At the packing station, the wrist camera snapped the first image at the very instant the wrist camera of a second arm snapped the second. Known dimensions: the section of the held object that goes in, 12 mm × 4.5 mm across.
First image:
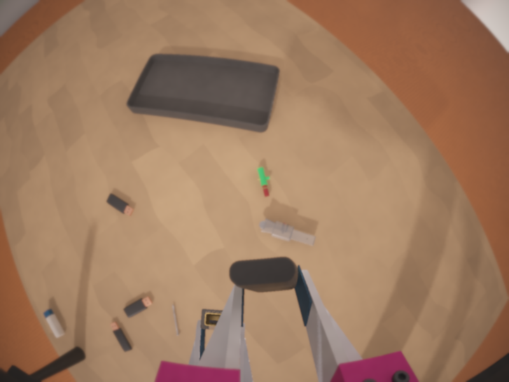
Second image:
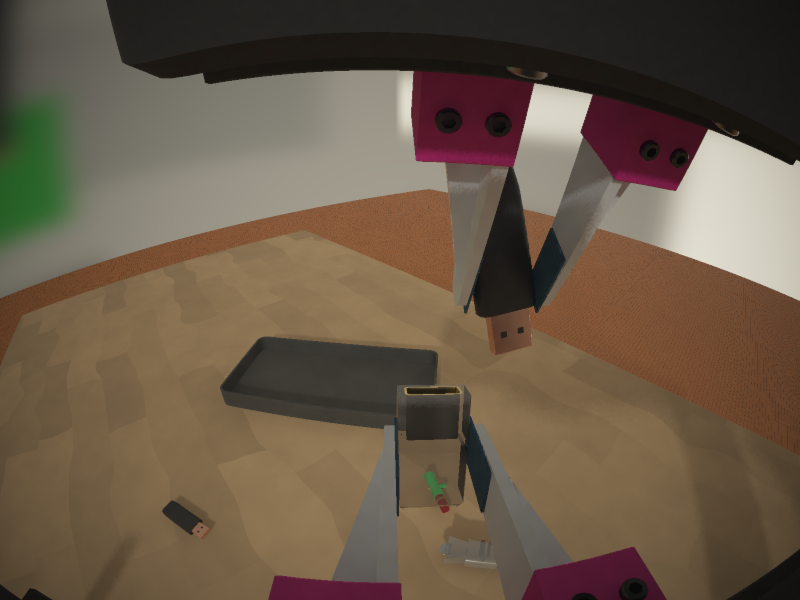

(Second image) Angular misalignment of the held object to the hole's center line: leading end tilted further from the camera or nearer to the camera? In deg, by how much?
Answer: Further, 10°
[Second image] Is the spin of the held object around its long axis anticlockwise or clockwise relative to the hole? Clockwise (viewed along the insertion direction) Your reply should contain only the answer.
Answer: Anticlockwise
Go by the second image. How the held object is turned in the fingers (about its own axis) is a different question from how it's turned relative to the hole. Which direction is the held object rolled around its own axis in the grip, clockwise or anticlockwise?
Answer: Anticlockwise
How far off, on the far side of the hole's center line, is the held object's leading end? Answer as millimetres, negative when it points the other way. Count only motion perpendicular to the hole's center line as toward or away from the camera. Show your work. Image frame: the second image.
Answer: Leading end at [511, 348], hole at [432, 390]
Gap along the axis ≈ 6.6 mm
Pushed straight in, it lands at [509, 370]
Its miss has a component of 23.4 px further from the camera
Scale that way ≈ 1.04 px/mm
Offset = 23.4 / 1.04 = 22.5 mm
Answer: 22.5
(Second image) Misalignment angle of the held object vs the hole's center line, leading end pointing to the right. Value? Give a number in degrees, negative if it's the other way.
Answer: 10
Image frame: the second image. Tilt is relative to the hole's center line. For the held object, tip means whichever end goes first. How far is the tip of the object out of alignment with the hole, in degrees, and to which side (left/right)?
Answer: 10 degrees, right
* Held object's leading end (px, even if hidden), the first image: [276, 284]
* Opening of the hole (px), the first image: [219, 320]
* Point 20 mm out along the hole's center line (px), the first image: [215, 317]
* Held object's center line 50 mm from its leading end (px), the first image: [262, 271]
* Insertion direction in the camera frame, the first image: [-0.05, 0.56, 0.83]
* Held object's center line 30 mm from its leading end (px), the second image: [497, 246]
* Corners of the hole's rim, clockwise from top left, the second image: [406, 387], [456, 386], [460, 393], [407, 394]
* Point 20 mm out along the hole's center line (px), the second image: [434, 308]
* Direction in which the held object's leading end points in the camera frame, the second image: [0.20, 0.96, 0.21]
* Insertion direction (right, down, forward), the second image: [-0.01, 1.00, 0.08]
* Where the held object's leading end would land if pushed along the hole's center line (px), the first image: [274, 287]
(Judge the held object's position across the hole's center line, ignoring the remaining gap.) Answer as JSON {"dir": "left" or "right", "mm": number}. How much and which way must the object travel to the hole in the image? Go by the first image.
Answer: {"dir": "left", "mm": 25.6}
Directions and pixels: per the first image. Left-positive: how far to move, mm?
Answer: 25.6 mm
